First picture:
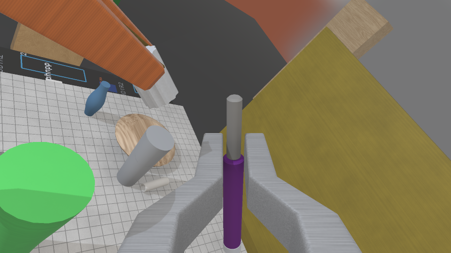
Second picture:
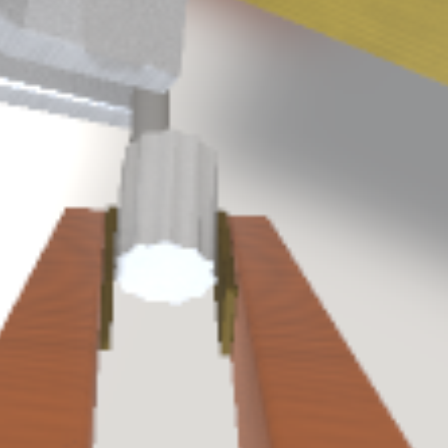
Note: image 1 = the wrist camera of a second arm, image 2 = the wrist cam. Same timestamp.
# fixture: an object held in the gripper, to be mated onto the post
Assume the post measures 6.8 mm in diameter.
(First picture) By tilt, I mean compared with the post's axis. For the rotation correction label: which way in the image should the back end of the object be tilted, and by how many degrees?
Right, 19°

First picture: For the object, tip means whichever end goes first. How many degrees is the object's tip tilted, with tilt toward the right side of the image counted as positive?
19°

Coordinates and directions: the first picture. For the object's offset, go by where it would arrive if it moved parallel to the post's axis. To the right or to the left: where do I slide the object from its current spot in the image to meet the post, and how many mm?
To the right, 30 mm

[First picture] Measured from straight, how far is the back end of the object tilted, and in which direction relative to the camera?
6°, toward the camera

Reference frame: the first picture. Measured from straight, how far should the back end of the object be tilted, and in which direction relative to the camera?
6°, away from the camera

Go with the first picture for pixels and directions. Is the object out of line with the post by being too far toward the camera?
Yes
